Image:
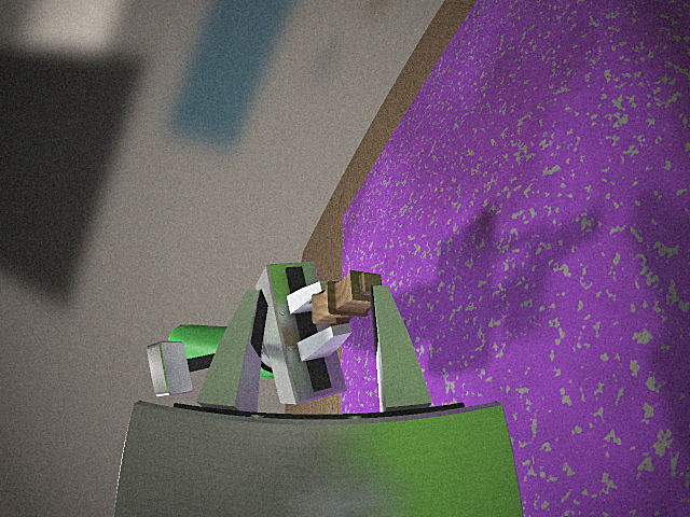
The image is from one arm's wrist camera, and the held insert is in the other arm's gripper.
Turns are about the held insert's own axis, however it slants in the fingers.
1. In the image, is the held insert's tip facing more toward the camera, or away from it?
toward
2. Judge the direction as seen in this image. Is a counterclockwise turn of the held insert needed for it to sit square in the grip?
yes
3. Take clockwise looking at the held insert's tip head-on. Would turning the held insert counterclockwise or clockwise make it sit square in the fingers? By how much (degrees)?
12° counterclockwise
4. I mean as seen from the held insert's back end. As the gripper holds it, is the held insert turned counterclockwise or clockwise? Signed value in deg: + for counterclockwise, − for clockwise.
12
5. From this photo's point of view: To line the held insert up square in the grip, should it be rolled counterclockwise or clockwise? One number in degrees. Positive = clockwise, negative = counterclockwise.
-12
